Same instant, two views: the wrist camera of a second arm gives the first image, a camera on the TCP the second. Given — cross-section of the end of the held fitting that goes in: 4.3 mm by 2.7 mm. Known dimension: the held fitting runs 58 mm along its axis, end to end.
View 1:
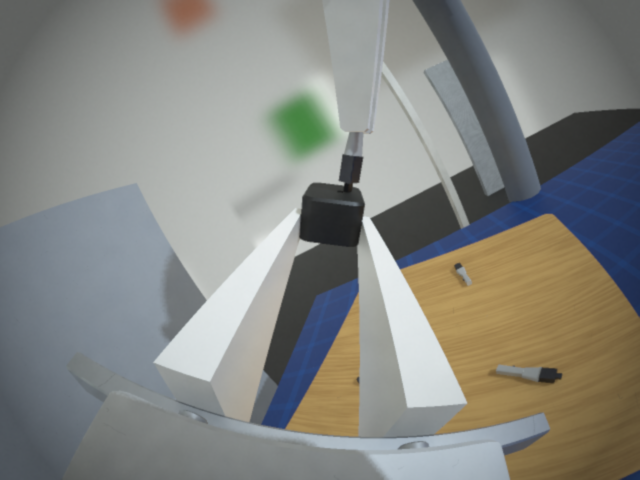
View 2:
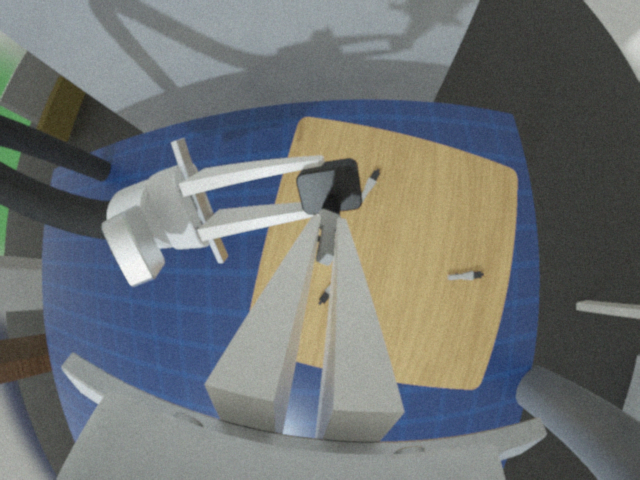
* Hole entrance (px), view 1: [340, 191]
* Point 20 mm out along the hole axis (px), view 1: [345, 152]
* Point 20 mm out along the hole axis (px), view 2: [327, 210]
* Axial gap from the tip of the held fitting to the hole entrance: 0.2 mm

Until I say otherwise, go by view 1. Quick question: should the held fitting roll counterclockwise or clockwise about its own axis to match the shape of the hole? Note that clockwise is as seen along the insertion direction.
Counterclockwise
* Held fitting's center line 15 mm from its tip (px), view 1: [352, 162]

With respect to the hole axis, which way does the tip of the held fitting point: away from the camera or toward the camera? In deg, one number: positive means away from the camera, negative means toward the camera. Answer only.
-1
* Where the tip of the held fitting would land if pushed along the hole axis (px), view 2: [331, 201]
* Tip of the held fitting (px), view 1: [347, 191]
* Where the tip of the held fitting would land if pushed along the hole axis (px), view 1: [347, 192]
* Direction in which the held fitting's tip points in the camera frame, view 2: [0.09, -0.55, 0.83]

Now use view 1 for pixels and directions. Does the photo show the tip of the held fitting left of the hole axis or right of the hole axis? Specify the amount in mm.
Right, 3.6 mm

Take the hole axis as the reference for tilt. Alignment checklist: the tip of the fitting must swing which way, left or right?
right

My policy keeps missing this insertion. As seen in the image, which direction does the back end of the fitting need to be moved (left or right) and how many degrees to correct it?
Left, 2 degrees
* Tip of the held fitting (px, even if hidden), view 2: [331, 201]
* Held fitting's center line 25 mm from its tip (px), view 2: [329, 221]

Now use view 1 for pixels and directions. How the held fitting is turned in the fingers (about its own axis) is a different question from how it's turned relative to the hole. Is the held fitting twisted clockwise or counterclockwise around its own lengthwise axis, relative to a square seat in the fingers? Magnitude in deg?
Hard to tell from this view: probably between 44° clockwise and 10° clockwise. I'd look again from closer, or from another side.
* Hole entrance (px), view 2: [330, 196]

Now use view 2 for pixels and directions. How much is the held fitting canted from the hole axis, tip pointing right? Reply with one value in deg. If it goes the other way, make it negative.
-1
